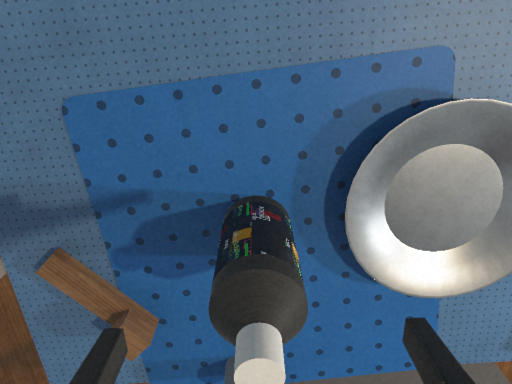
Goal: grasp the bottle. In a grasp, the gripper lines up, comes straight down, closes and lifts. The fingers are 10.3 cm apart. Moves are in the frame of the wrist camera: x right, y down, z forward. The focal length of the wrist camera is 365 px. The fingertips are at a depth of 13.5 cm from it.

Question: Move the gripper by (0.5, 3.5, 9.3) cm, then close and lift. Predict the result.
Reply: It's held firmly, and lifts cleanly.

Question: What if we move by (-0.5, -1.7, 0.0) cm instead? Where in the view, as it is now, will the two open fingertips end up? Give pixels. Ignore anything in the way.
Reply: (113, 294) and (390, 284)

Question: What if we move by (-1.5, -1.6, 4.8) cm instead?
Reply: (129, 268) and (334, 261)

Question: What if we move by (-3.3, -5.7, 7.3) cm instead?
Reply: (113, 187) and (293, 180)

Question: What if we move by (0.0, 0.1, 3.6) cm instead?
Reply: (153, 310) and (372, 302)

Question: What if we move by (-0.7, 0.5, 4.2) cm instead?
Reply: (142, 314) and (354, 307)

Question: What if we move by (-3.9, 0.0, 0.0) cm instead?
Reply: (20, 339) and (298, 329)

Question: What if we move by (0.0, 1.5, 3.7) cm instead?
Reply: (153, 339) and (371, 331)
